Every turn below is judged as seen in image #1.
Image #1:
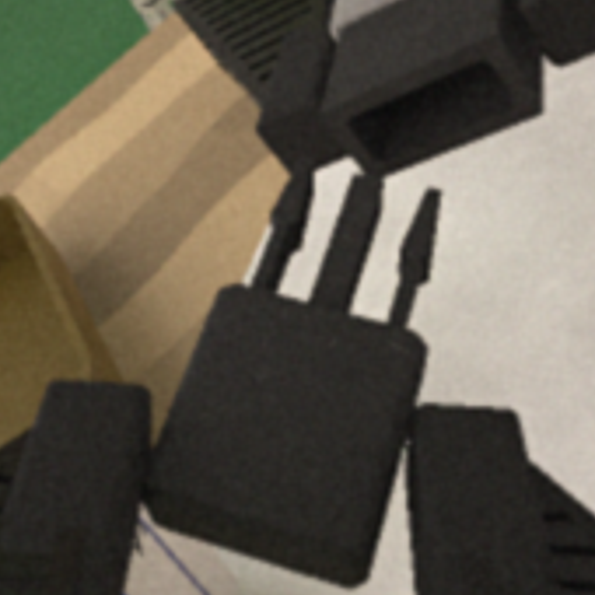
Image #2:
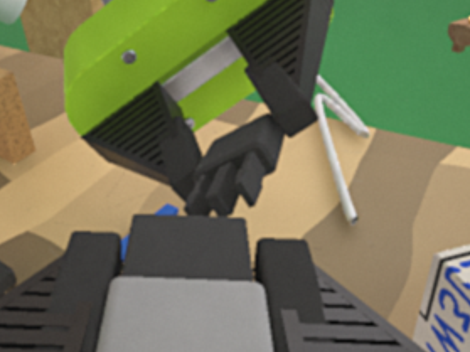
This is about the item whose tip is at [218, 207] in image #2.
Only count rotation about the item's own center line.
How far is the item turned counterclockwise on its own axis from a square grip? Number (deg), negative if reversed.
3
